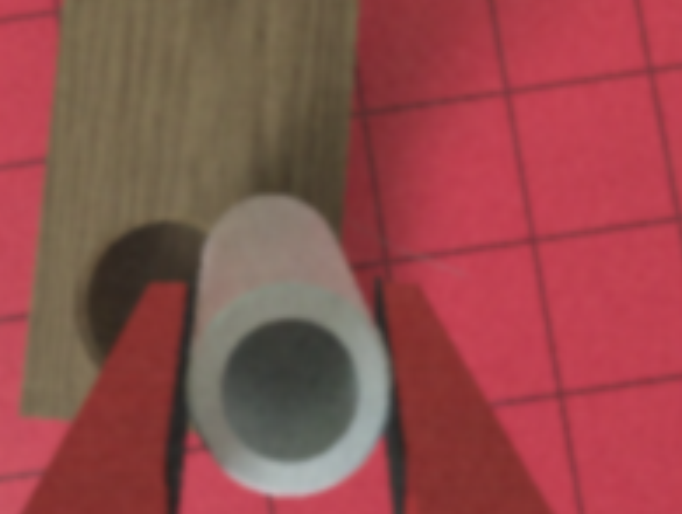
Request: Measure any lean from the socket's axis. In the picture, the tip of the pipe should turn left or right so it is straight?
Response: right
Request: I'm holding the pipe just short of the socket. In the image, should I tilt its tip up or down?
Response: Down
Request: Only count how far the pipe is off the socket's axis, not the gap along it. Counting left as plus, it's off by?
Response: -19.9 mm
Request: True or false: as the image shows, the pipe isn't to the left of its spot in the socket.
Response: True
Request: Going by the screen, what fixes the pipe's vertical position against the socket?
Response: Bring it lower
